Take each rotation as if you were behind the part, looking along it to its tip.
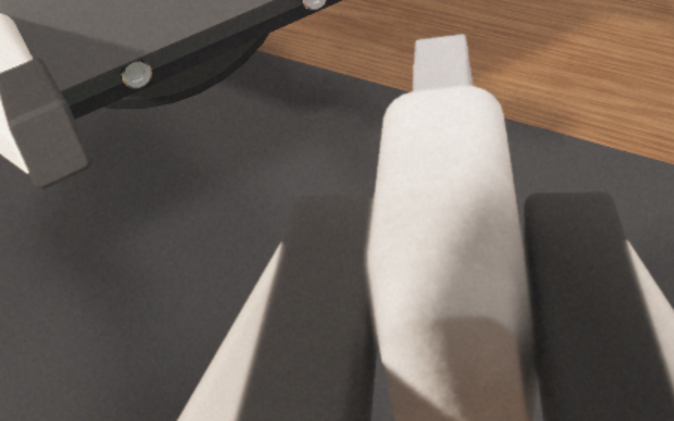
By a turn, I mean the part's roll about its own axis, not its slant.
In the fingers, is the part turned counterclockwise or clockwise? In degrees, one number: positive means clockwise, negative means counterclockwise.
-6.4
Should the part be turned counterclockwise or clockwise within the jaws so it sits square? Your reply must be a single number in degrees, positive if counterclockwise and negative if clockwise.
-6.4
